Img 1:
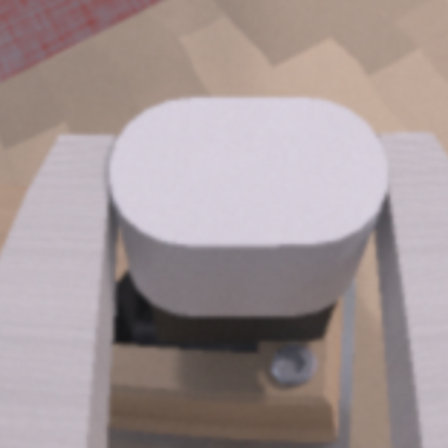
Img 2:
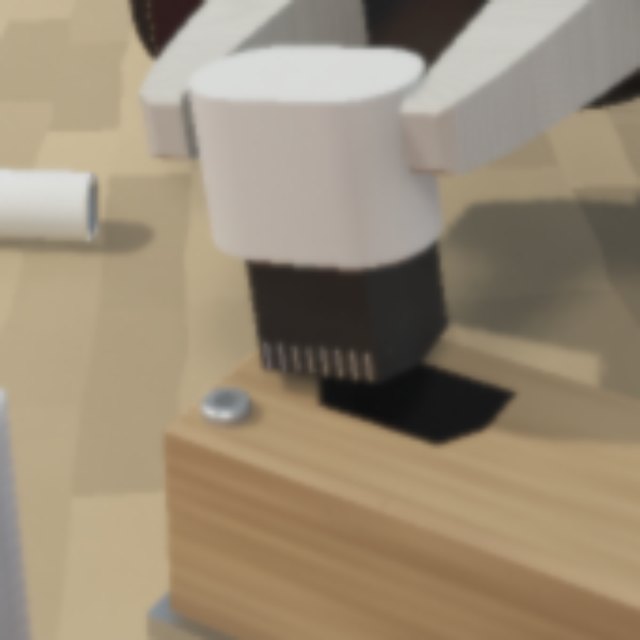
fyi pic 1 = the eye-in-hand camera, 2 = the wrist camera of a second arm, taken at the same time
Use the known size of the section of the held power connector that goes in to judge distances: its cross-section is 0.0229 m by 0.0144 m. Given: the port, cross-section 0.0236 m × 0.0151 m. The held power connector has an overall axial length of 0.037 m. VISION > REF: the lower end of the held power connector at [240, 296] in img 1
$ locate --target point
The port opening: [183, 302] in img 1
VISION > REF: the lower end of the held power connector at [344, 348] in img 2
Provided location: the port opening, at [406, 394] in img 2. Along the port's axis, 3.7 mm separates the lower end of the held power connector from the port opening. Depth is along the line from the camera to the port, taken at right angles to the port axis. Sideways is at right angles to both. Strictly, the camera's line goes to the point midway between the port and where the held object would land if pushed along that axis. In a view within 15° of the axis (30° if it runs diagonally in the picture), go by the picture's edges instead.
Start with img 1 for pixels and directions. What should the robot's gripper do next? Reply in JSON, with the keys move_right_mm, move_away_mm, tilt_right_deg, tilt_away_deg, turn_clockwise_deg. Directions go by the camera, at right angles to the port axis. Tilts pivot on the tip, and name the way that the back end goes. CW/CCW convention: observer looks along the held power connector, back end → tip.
{"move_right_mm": -8.0, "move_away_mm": 4.2, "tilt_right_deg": -8, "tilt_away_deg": 4, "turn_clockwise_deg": 6}

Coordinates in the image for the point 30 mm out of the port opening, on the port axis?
[136, 210]

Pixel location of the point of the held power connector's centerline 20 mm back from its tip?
[244, 237]

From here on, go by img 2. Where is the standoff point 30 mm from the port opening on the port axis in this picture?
[411, 178]

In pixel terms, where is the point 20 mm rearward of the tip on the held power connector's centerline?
[323, 203]

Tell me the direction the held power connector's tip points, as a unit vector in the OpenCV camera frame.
[0.12, 0.95, 0.28]

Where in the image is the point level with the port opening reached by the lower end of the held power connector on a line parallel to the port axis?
[344, 373]

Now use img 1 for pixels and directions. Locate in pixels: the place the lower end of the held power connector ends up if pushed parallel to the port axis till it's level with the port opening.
[243, 305]

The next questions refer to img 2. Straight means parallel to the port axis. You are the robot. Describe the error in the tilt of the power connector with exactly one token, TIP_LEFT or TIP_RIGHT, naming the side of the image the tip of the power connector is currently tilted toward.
TIP_RIGHT

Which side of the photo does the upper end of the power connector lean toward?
The left.
